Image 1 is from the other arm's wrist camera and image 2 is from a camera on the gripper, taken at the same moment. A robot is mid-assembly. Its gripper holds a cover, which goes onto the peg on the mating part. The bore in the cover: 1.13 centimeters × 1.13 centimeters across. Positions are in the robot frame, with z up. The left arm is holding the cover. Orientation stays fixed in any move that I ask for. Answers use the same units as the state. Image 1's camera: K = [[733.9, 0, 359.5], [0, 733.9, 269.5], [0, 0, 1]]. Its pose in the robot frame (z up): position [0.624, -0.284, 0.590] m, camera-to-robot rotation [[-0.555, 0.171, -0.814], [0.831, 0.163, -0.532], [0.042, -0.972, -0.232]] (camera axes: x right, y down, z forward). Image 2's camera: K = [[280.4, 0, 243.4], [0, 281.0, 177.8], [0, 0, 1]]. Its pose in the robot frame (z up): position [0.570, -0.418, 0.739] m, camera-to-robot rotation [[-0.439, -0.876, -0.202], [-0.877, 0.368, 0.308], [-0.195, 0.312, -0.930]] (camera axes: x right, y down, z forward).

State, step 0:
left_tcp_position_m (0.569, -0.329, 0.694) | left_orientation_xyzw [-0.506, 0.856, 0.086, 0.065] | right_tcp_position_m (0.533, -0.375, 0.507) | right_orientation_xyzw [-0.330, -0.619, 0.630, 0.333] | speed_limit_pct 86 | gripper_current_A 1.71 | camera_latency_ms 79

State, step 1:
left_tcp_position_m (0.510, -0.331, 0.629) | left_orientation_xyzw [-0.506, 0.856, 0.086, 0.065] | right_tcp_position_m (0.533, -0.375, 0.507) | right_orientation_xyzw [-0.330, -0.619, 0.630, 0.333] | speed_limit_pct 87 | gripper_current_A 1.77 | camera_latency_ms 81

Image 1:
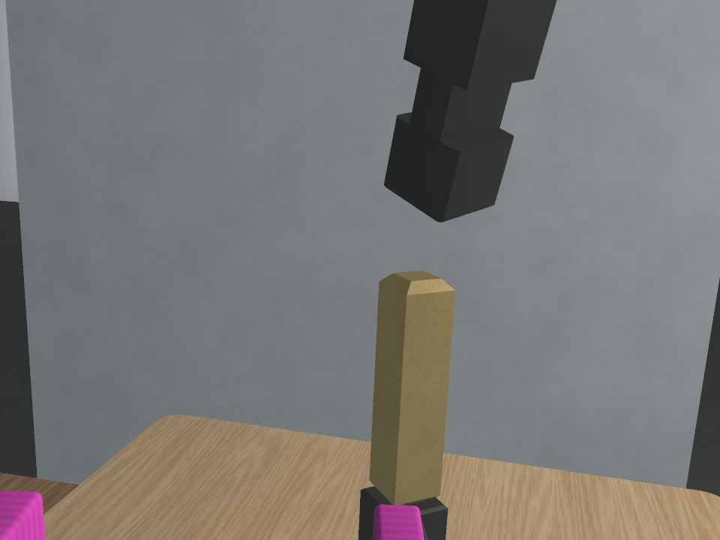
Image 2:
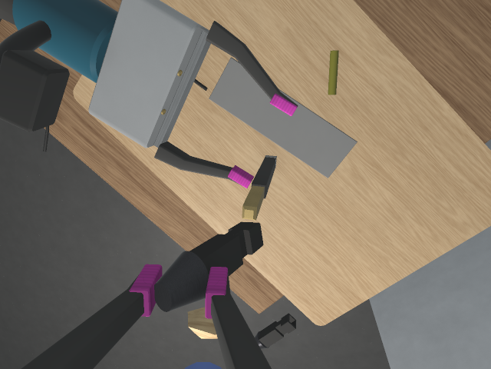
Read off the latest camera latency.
81 ms

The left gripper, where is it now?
(0.510, -0.331, 0.629)
